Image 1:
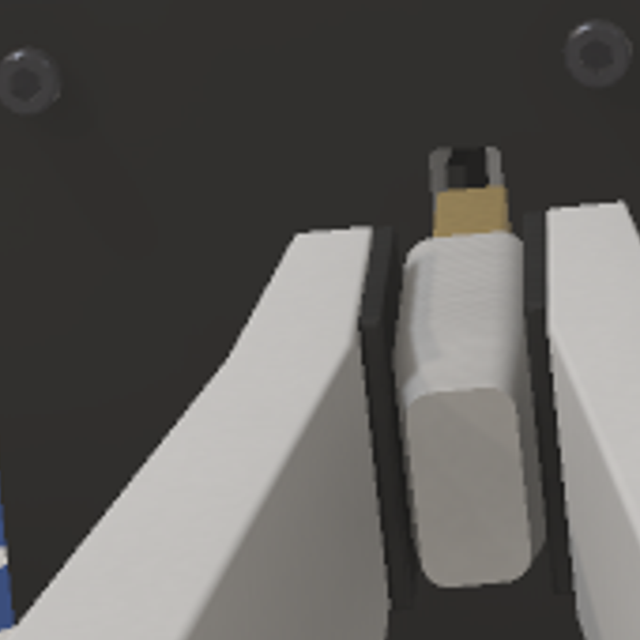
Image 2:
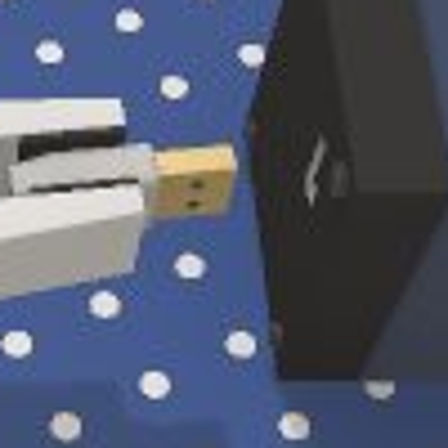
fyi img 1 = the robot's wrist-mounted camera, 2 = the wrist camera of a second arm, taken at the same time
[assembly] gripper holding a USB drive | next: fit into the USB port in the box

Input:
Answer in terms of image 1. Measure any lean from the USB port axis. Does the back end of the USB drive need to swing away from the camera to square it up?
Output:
Yes
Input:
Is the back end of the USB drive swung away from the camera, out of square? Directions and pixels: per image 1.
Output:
No
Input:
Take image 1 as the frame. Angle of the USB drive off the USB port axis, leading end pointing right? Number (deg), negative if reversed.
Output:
-6
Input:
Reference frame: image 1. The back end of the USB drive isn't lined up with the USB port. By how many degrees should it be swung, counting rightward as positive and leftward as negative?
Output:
-6°
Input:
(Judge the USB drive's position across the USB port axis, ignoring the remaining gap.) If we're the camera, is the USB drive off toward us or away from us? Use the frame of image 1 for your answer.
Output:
toward us
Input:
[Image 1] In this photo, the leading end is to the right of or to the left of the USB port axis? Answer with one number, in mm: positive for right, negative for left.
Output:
1.6
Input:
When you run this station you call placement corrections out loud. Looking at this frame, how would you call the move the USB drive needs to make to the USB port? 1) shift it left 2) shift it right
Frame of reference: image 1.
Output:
1
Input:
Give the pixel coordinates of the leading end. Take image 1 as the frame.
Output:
(480, 275)
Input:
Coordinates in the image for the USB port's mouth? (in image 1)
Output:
(471, 234)
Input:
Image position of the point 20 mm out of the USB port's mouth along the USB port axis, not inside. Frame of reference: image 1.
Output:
(430, 339)
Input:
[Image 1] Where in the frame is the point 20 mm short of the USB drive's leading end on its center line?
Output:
(474, 393)
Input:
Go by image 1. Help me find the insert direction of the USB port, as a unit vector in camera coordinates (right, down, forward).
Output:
[0.10, -0.14, 0.99]
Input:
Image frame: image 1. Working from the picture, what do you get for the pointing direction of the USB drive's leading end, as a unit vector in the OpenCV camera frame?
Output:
[-0.01, -0.13, 0.99]
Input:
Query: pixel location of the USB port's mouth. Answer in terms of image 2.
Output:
(316, 170)
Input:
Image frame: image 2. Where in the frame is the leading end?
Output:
(229, 178)
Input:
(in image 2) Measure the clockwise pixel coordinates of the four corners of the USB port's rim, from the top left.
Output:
(322, 133), (327, 161), (309, 206), (305, 178)
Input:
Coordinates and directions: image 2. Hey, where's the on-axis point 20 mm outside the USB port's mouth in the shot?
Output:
(185, 171)
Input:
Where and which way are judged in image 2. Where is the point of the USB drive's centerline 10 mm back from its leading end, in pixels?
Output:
(163, 185)
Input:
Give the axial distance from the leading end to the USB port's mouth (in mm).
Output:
13.8
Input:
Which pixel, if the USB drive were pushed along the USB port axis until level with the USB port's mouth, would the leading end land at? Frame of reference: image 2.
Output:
(320, 178)
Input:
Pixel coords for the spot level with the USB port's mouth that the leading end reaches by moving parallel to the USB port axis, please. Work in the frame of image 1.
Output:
(505, 206)
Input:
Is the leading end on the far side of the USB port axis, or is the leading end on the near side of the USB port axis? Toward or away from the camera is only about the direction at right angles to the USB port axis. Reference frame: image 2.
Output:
near side
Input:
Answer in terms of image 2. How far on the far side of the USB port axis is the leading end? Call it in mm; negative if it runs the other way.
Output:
-3.0
